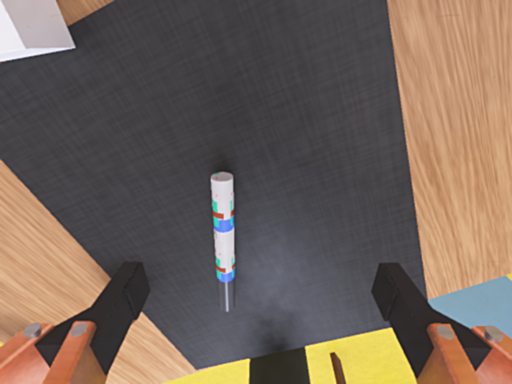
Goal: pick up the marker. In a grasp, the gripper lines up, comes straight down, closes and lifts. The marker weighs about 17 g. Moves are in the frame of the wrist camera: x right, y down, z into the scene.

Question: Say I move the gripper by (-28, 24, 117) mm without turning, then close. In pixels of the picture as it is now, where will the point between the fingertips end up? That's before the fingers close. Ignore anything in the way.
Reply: (225, 261)

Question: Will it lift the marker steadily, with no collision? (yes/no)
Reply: yes
